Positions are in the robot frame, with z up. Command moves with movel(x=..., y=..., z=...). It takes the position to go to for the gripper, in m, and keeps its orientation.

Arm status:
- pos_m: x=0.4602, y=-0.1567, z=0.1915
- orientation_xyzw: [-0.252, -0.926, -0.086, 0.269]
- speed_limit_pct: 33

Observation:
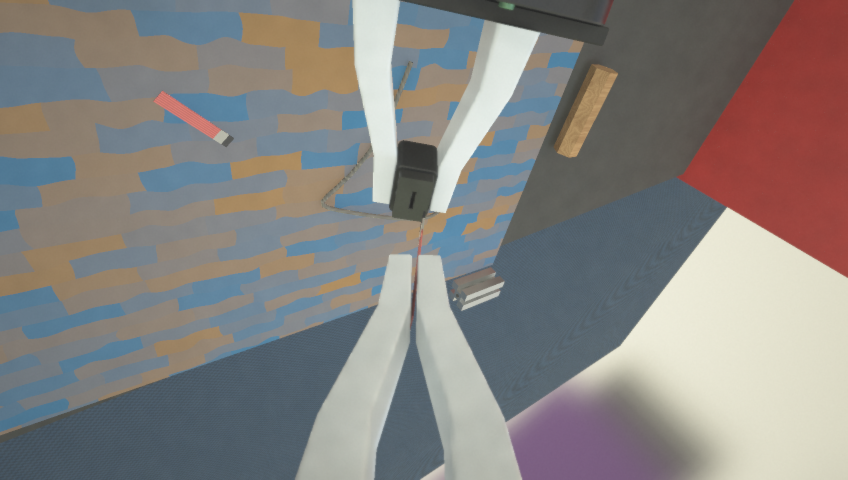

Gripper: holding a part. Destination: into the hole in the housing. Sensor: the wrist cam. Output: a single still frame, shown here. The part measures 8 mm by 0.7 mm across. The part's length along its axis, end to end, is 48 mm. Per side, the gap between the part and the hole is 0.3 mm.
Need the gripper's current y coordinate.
-0.1567 m
